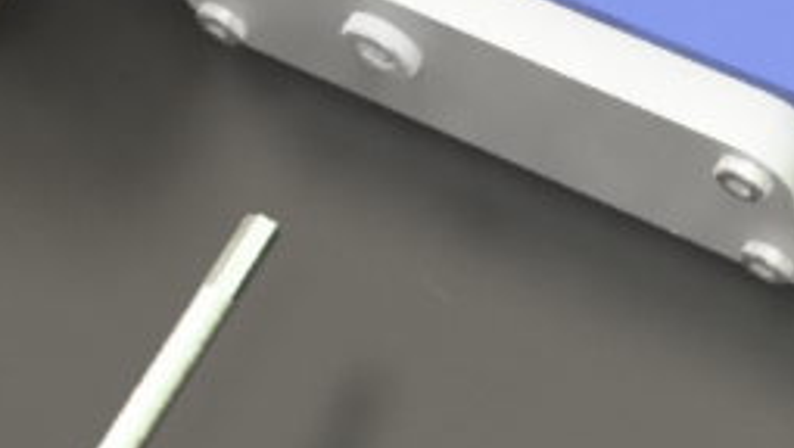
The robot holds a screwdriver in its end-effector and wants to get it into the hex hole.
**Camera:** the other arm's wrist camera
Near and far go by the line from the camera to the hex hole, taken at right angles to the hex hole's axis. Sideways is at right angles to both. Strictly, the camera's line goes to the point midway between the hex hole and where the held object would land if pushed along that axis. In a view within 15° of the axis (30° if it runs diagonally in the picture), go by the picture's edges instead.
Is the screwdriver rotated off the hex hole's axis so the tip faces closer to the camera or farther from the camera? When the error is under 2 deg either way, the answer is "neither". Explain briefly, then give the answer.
If it were straight, the screwdriver would be seen about 76° from end-on
It's seen about 68° from end-on
Its rear end leans 76 - 68 = 8° closer to the camera, so its tip points farther from the camera
Answer: farther
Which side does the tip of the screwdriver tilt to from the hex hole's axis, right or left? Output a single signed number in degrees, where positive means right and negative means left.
-2
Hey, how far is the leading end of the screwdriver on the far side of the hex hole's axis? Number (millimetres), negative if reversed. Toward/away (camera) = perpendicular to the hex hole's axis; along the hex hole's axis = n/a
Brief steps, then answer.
Tip at (265, 223), hex hole at (375, 55)
Gap along the axis ≈ 22.5 mm
Pushed straight in, it lands at (378, 62)
Its miss has a component of 4.4 px farther from the camera
Scale that way ≈ 2.84 px/mm
Offset = 4.4 / 2.84 = 1.5 mm
Answer: +1.5
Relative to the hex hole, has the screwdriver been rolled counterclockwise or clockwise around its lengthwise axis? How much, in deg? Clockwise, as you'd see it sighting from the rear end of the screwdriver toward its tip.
Unclear from this view: probably between 33 deg clockwise and 5 deg counterclockwise. A closer look or another angle would help.
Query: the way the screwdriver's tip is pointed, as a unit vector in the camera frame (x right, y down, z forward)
[0.35, -0.79, 0.51]
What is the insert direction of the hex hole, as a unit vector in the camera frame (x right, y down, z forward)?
[0.44, -0.80, 0.40]
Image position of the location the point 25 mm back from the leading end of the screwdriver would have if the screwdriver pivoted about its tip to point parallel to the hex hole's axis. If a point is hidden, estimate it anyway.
(130, 414)
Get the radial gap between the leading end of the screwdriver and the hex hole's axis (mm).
1.7 mm
